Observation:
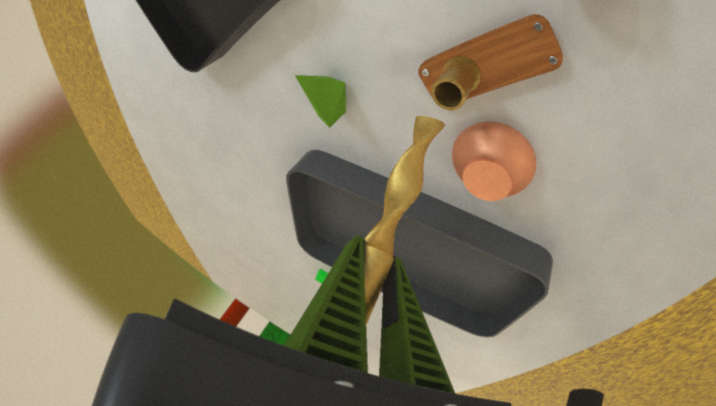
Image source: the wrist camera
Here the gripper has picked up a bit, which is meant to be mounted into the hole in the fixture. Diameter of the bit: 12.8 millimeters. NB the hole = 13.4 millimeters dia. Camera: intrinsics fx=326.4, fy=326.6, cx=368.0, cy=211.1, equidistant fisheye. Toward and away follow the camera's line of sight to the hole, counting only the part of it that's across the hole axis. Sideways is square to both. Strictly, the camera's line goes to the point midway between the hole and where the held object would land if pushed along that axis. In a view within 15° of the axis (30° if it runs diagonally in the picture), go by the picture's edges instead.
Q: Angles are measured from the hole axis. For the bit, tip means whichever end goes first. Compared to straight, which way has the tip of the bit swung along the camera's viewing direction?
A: Toward the camera

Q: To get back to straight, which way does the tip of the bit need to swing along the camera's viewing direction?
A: Away from the camera

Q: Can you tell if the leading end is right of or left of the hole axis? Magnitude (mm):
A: 0.0 mm

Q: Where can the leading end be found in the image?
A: (430, 121)

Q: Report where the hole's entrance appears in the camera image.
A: (448, 94)

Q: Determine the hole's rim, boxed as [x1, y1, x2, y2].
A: [434, 81, 461, 107]

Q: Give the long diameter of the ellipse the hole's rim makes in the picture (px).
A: 29 px

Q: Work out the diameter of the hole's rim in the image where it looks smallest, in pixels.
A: 24 px

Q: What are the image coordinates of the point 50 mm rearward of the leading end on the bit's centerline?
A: (384, 232)

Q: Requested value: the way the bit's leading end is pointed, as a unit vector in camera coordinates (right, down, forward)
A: [0.39, -0.88, 0.29]

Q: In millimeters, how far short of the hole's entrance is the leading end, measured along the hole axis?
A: 26.1 mm

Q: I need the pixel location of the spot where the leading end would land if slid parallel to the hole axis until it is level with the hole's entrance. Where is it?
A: (448, 94)

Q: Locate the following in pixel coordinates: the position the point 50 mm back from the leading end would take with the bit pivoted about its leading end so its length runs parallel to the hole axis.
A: (375, 203)

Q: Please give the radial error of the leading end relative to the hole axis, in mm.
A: 0.0 mm
